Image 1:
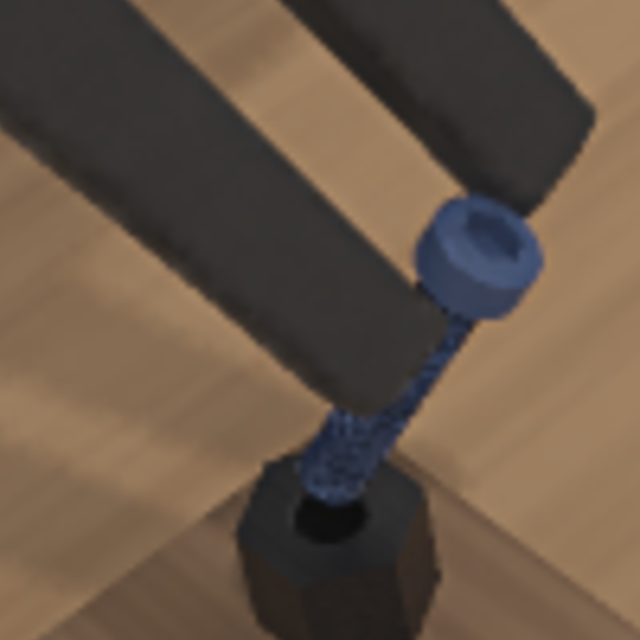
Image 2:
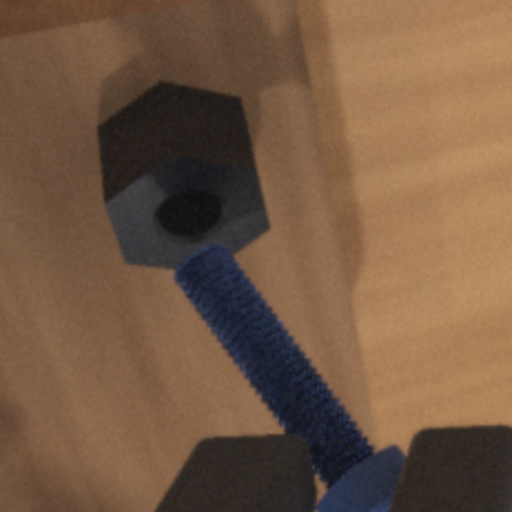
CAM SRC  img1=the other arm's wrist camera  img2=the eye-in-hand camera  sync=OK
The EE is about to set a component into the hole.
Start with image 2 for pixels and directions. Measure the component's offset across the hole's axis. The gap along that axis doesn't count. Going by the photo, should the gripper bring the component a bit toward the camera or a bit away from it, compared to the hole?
A bit toward the camera, 0.7 mm.
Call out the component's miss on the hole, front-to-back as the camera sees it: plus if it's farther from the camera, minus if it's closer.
+0.7 mm
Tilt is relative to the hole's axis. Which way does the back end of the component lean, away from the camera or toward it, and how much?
Away from the camera, 21 degrees.
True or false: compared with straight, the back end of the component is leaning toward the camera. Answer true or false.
false
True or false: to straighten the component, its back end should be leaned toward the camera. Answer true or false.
true
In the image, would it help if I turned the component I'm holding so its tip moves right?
Yes
